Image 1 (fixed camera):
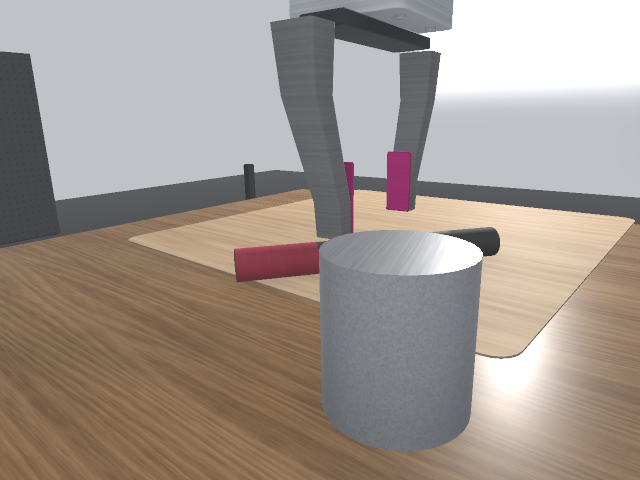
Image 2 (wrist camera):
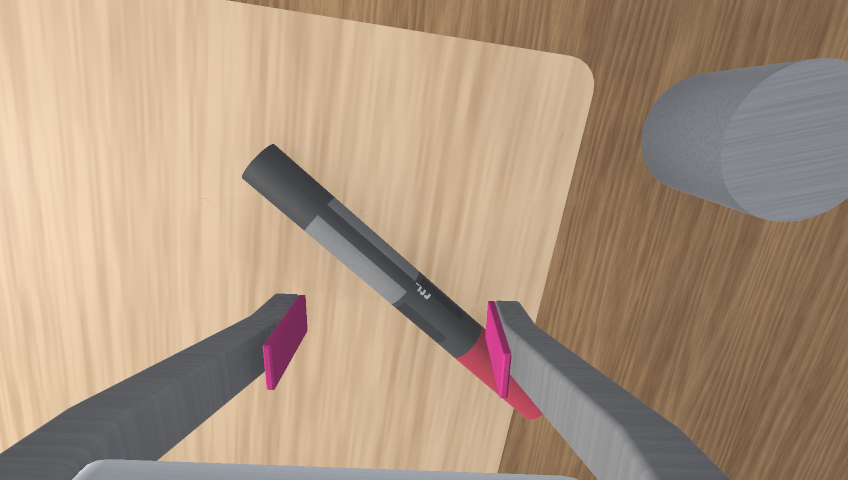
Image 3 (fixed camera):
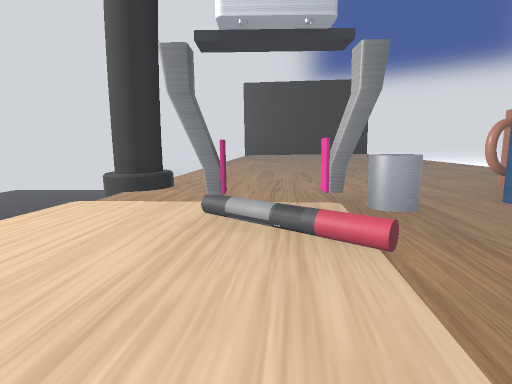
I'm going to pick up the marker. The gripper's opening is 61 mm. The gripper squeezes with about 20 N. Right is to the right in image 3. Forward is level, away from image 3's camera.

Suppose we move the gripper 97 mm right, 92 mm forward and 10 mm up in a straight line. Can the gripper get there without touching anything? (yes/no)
no
